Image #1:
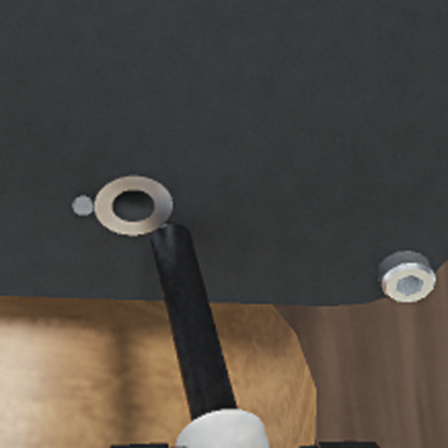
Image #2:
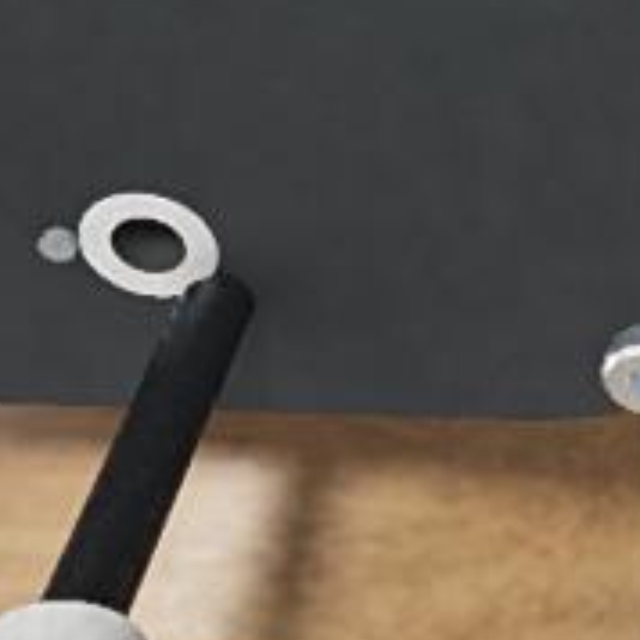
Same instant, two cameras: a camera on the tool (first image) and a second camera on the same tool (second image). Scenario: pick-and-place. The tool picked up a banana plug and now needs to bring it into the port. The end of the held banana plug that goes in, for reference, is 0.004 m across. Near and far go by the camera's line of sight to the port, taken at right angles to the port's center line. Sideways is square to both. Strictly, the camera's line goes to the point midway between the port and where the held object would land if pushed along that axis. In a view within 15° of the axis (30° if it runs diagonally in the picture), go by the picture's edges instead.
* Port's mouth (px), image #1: [133, 205]
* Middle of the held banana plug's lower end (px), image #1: [169, 233]
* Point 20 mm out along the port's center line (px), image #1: [153, 431]
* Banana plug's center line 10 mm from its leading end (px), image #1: [195, 336]
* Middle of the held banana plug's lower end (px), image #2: [221, 292]
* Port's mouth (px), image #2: [148, 244]
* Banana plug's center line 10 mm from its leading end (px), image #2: [143, 473]
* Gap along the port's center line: 0 mm
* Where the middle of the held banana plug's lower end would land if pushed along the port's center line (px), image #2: [224, 287]
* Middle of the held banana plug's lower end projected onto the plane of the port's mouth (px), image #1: [169, 230]
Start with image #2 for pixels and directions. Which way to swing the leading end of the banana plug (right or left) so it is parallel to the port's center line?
Right
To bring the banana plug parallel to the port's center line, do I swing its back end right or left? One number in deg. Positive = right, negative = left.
-7
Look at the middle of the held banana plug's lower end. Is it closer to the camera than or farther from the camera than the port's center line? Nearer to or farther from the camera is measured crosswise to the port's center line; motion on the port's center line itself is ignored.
Farther
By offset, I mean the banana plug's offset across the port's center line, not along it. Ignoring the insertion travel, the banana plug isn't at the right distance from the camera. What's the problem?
It's too far from the camera.
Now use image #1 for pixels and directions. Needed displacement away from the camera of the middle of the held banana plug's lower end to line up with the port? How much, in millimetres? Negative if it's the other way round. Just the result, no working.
-4
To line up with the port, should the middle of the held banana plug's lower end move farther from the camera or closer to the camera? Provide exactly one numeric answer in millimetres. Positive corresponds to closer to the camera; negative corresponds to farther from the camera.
4
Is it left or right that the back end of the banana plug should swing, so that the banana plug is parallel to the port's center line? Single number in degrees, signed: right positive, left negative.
-6
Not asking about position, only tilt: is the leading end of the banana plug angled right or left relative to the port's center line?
Left
